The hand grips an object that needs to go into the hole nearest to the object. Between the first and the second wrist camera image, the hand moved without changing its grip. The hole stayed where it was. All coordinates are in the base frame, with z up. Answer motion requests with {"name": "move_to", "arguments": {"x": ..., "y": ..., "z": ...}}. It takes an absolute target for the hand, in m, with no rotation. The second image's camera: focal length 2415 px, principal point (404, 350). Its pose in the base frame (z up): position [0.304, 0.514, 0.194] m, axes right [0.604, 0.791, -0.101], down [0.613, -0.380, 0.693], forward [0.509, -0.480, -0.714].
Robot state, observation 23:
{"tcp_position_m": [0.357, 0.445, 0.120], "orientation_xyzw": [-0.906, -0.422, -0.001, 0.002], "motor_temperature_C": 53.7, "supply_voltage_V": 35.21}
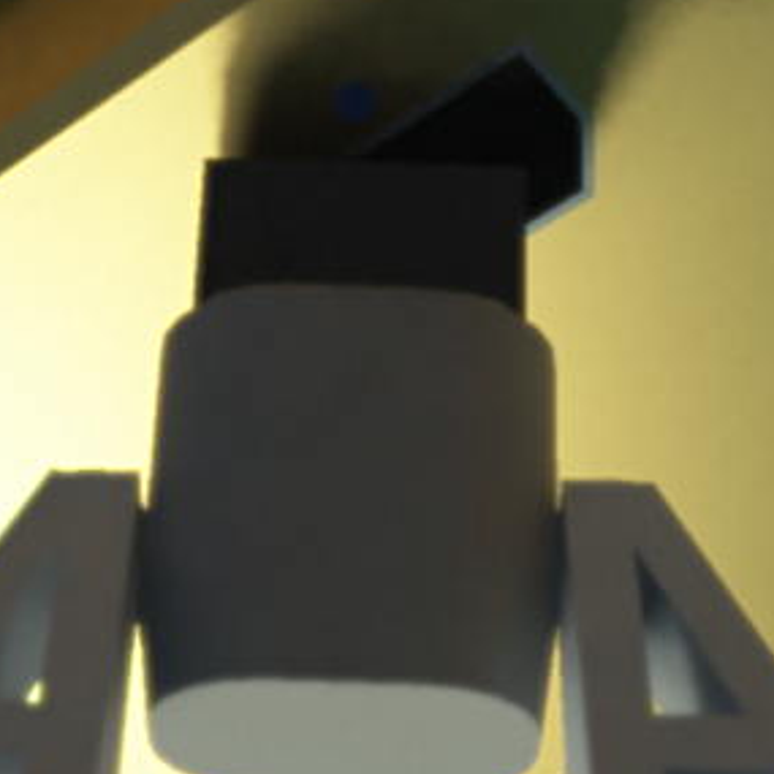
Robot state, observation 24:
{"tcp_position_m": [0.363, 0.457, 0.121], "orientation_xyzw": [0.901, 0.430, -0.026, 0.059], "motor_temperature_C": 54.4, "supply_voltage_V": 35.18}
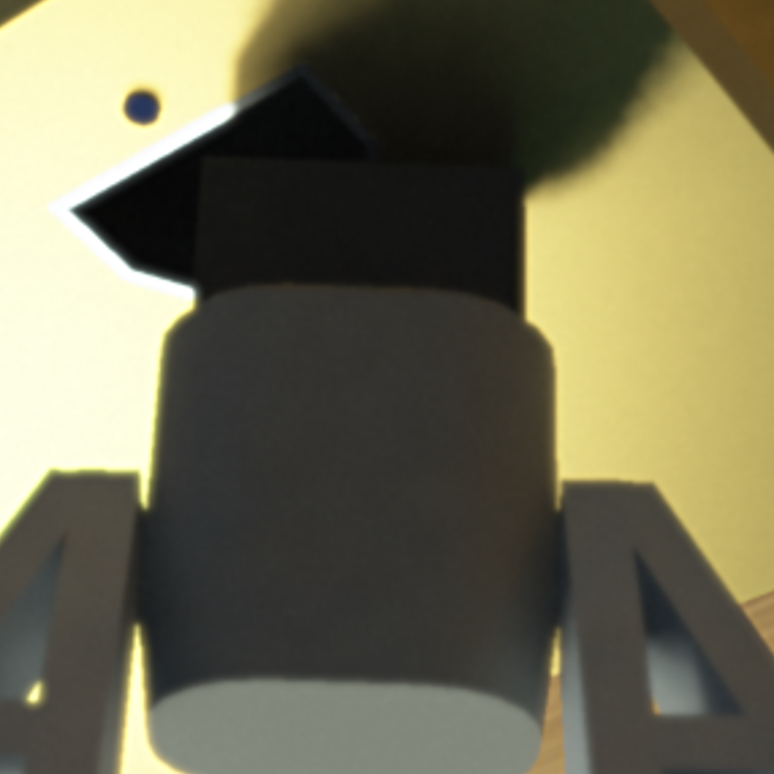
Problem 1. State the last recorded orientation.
[0.901, 0.430, -0.026, 0.059]
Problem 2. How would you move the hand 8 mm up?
{"name": "move_to", "arguments": {"x": 0.363, "y": 0.457, "z": 0.129}}
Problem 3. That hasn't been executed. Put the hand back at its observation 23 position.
{"name": "move_to", "arguments": {"x": 0.357, "y": 0.445, "z": 0.120}}
